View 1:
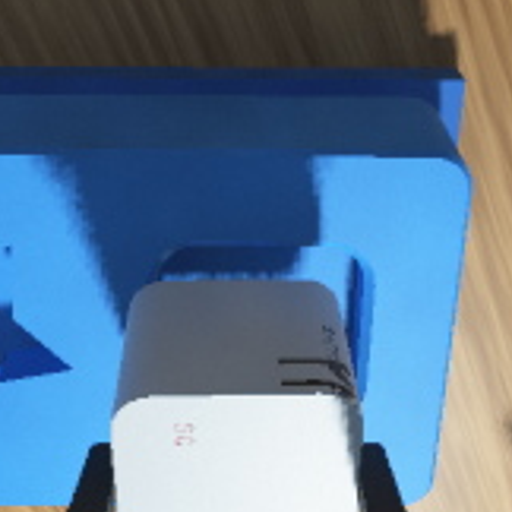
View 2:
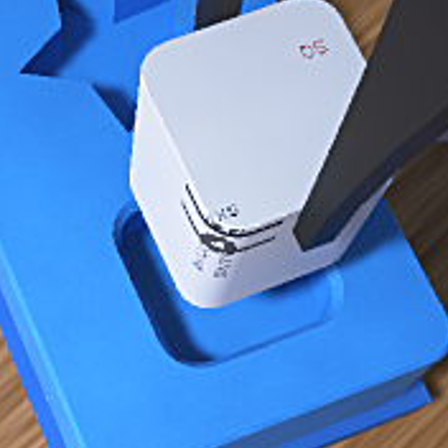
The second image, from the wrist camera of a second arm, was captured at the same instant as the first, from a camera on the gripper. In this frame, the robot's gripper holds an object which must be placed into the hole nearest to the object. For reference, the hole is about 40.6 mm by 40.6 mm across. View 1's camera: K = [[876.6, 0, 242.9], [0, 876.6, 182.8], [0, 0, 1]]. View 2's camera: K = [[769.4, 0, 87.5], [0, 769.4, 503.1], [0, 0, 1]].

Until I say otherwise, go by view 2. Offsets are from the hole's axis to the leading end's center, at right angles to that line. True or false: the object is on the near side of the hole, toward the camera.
False

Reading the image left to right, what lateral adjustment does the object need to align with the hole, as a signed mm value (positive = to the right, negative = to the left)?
+1.8 mm

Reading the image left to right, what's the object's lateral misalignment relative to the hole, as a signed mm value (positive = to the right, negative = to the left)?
-1.8 mm
